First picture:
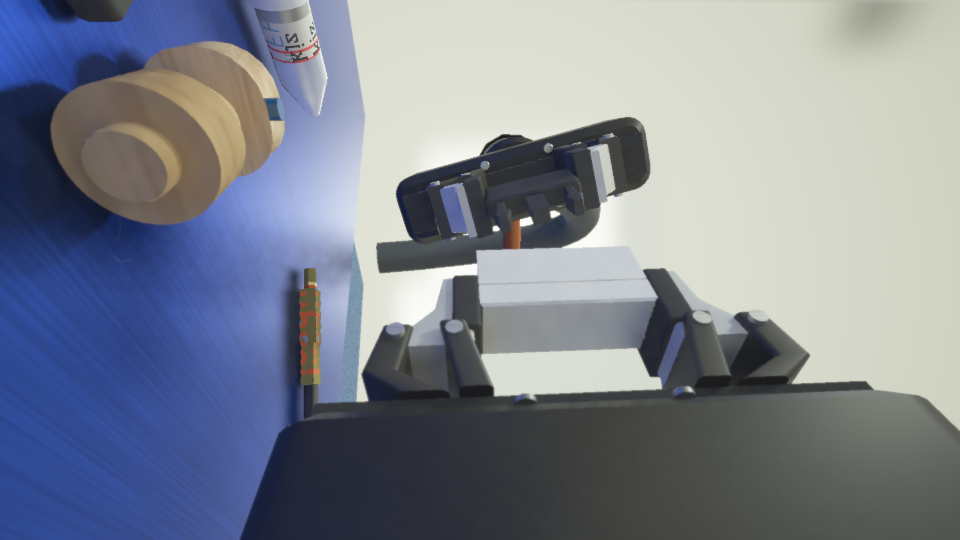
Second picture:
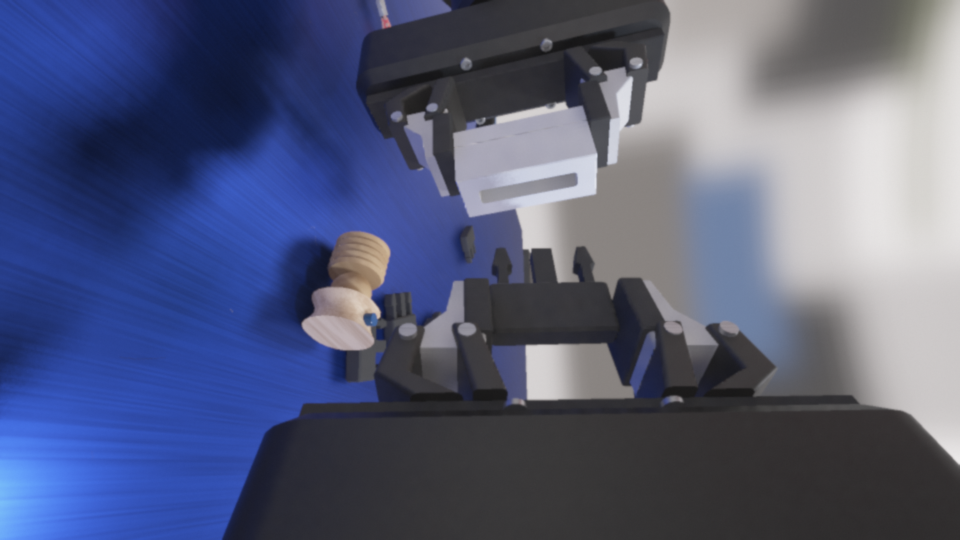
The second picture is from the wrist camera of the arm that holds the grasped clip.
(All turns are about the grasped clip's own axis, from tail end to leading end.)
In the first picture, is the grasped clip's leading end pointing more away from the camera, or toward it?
toward
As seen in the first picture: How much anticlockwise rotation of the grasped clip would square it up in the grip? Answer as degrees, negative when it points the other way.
2
